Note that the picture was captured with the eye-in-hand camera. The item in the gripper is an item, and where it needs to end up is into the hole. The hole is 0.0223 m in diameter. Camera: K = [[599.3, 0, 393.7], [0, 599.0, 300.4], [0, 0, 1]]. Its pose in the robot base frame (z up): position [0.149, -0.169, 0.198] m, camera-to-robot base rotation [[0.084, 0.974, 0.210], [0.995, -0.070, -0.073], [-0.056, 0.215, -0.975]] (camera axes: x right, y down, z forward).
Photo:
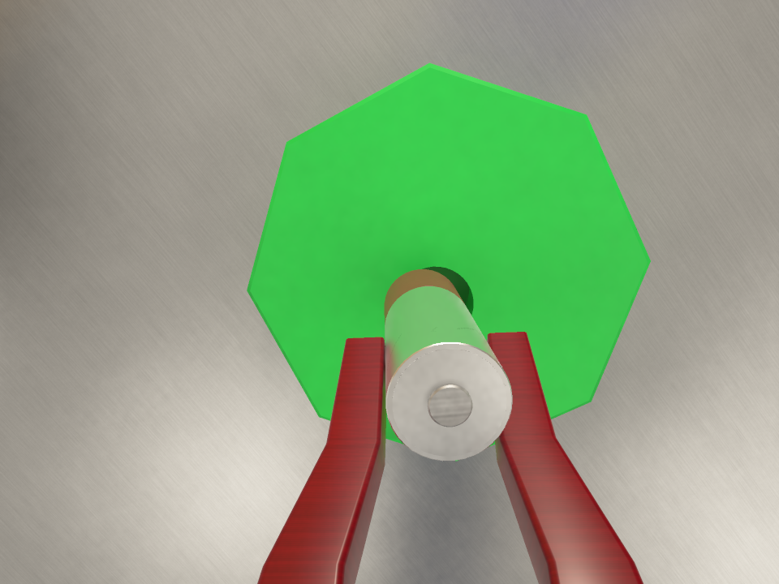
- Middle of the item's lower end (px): (421, 306)
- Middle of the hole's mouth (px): (435, 304)
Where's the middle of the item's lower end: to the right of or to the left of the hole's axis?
Left
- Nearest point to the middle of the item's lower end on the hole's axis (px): (435, 310)
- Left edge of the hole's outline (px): (397, 303)
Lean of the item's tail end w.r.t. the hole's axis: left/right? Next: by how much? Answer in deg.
Right, 4°
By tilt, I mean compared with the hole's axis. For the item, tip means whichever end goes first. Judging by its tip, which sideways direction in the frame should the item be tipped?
Right
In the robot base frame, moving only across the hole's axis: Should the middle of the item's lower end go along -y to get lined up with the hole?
No
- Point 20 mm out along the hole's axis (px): (436, 321)
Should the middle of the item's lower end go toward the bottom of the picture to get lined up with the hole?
Yes
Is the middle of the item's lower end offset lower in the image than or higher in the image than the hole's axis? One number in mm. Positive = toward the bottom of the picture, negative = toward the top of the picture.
-1
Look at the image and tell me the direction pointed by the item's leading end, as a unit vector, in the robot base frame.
[-0.01, -0.08, -1.00]
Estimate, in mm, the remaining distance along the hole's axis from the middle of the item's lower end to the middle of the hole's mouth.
Can't tell exactly when looking along the axis: probably 6 to 24 mm. A side view would help.
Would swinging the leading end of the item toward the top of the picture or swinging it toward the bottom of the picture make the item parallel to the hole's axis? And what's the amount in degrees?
0°
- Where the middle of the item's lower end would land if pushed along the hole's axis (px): (422, 299)
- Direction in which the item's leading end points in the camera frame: [-0.02, -0.22, 0.98]
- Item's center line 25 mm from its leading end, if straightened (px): (420, 329)
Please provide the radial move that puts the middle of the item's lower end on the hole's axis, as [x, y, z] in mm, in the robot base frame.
[1.7, 3.7, 0.0]
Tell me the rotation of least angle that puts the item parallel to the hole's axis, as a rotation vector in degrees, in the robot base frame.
[4, -1, 0]
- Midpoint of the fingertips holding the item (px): (436, 349)
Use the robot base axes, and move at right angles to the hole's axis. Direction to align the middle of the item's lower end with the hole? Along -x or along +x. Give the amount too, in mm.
+x, 2 mm
